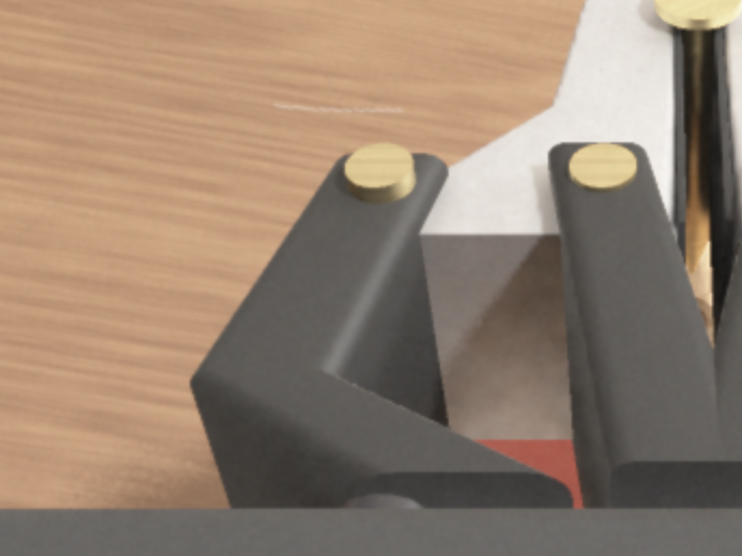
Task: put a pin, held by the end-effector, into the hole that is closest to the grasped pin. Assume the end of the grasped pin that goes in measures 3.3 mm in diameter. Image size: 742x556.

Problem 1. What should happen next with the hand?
Shift the pin 0.9 mm to the near side. Then guide it straight in.
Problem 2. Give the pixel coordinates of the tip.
(691, 272)
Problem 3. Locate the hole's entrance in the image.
(688, 315)
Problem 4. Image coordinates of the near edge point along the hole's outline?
(688, 329)
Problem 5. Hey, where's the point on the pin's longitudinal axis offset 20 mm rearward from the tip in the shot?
(695, 108)
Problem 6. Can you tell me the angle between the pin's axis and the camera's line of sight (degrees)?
45
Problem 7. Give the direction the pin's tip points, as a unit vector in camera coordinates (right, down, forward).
[0.00, 0.77, 0.64]
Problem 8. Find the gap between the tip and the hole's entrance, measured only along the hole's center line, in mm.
5.0
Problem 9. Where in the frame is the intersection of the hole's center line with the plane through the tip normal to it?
(689, 279)
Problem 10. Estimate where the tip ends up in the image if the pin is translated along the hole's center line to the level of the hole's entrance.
(691, 308)
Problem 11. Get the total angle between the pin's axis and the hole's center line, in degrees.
0
